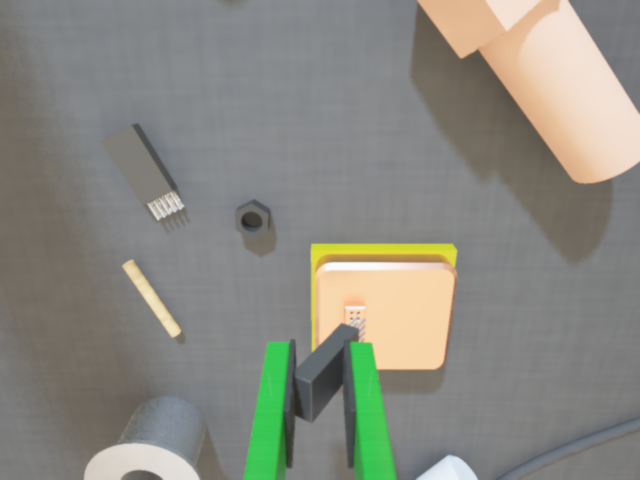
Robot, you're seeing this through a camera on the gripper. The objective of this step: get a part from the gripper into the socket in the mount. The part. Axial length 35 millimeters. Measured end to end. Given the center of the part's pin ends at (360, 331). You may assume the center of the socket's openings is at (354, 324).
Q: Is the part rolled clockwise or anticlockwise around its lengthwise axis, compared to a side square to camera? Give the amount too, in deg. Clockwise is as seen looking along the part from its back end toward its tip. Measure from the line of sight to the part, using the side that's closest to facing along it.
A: anticlockwise, 31°
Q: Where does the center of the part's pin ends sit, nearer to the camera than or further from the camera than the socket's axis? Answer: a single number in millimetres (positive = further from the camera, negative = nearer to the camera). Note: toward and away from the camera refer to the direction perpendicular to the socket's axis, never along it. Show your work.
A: Tip at (360, 331), socket at (354, 324)
Gap along the axis ≈ 24.9 mm
Pushed straight in, it lands at (354, 293)
Its miss has a component of 30.6 px nearer to the camera
Scale that way ≈ 2.26 px/mm
Offset = 30.6 / 2.26 = 13.5 mm
Answer: -13.5
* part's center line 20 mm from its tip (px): (329, 366)
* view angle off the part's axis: 42°
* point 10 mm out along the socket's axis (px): (356, 339)
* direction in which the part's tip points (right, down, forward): [0.51, -0.33, 0.79]
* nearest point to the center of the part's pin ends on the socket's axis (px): (360, 366)
